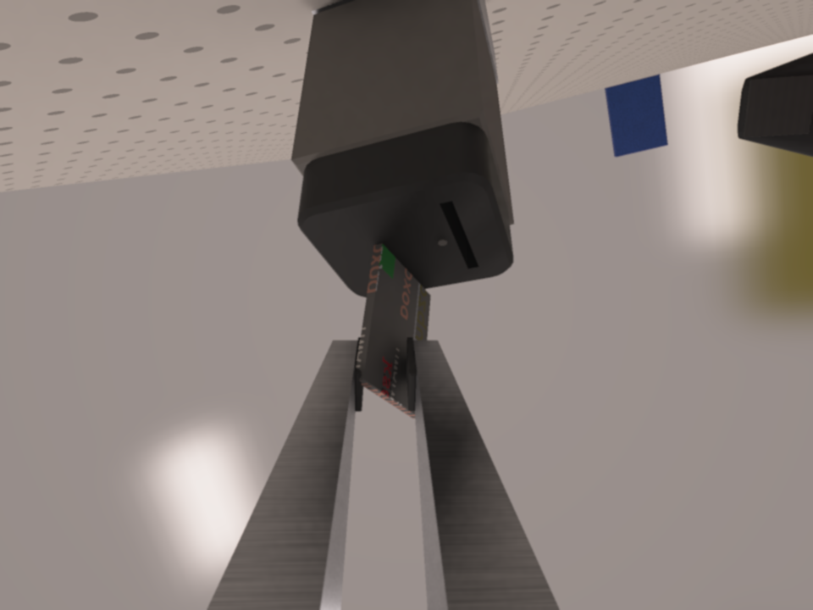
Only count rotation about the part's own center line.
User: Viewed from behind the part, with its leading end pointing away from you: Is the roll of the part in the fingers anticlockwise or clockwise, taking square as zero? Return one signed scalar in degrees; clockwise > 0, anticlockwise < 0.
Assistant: -31
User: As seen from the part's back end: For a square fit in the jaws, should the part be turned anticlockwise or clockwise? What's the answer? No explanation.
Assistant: Clockwise
